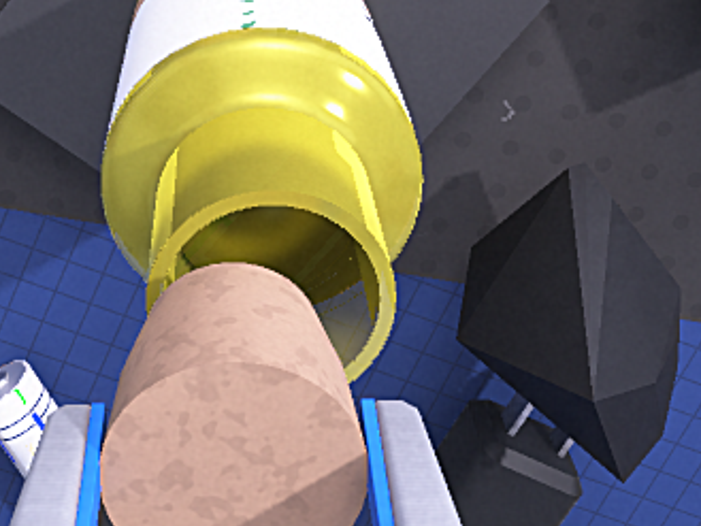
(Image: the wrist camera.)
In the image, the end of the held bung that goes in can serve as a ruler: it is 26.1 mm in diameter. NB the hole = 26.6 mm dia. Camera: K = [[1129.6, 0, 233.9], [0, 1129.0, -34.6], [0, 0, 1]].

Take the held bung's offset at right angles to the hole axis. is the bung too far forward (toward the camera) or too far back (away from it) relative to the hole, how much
too far back, 4.0 mm

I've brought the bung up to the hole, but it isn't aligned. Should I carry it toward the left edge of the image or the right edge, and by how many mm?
The right edge, 4.9 mm

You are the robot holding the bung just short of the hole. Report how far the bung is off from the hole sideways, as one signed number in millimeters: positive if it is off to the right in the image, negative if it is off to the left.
-4.9 mm
